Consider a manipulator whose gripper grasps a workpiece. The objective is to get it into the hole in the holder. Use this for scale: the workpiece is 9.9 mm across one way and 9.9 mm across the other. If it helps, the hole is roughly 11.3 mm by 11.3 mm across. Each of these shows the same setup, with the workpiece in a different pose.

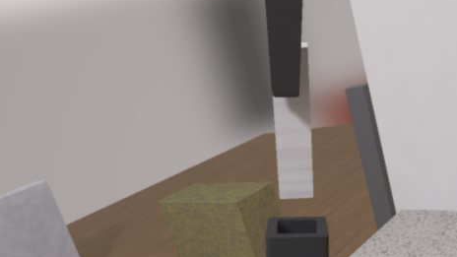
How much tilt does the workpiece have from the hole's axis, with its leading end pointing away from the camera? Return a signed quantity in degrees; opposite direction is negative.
7.7
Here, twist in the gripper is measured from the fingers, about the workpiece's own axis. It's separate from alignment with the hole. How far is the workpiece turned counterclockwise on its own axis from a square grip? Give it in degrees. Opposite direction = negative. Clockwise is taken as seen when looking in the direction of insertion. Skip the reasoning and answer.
-0.2
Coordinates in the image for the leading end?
(296, 191)
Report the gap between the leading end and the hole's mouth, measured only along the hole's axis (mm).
6 mm

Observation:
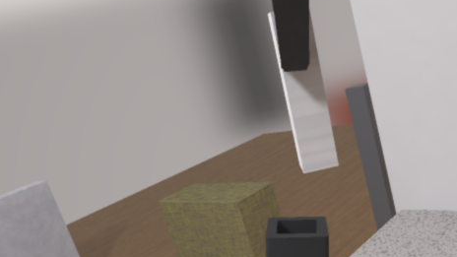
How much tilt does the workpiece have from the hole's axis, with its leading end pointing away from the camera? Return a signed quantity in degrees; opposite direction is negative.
2.9
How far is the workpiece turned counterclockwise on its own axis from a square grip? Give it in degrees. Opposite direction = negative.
4.4
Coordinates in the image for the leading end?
(318, 165)
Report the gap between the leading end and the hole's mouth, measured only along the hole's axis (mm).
16 mm

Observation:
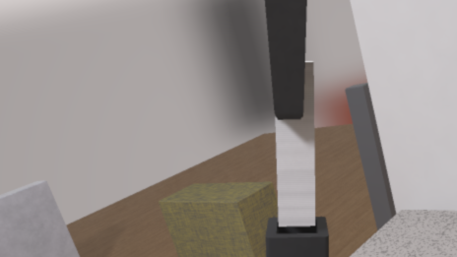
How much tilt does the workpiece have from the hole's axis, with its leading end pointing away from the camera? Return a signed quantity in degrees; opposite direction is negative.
0.0
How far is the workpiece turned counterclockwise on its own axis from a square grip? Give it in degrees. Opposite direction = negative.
0.0
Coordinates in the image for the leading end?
(297, 220)
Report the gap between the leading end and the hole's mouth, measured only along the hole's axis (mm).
2 mm

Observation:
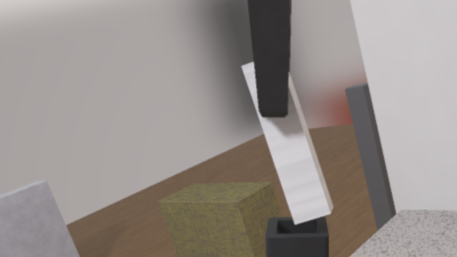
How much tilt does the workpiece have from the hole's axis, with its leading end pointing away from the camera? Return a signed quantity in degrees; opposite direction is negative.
-9.3
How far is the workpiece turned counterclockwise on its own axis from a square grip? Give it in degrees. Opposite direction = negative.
-5.5
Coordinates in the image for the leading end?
(314, 215)
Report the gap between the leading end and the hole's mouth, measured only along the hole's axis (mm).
4 mm

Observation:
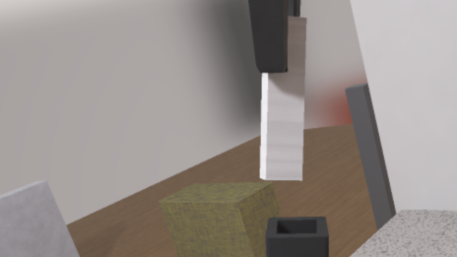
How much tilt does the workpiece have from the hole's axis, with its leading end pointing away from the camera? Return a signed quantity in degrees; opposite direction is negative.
-11.0
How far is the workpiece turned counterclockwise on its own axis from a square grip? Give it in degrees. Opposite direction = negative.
20.2
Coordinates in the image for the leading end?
(280, 179)
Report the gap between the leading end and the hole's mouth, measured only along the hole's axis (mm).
13 mm

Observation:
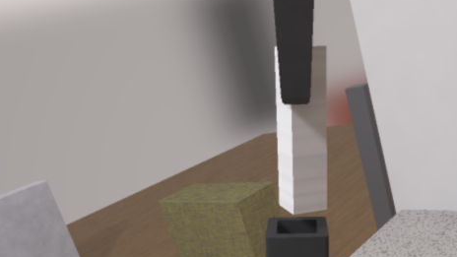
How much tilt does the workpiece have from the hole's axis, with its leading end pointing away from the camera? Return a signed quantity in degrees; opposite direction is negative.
0.0
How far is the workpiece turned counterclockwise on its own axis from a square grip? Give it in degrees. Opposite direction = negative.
24.0
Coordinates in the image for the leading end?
(302, 207)
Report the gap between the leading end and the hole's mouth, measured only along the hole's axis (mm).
6 mm

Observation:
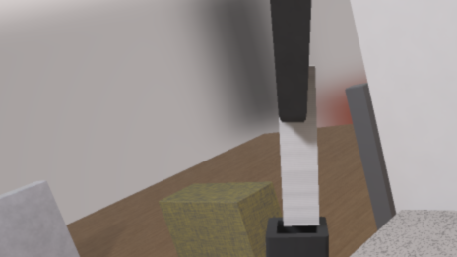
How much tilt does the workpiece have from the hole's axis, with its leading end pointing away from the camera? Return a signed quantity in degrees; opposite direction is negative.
-0.5
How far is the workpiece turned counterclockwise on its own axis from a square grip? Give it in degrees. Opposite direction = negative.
-1.1
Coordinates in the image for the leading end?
(301, 219)
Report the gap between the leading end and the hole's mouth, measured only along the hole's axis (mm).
1 mm

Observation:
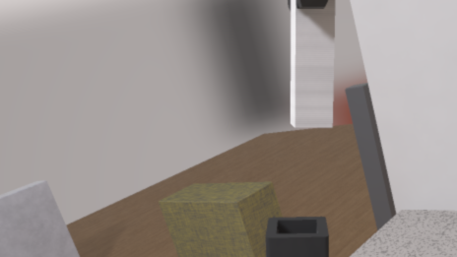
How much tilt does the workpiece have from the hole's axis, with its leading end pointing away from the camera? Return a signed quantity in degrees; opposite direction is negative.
-1.5
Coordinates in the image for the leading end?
(310, 125)
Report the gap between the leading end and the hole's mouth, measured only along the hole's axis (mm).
28 mm
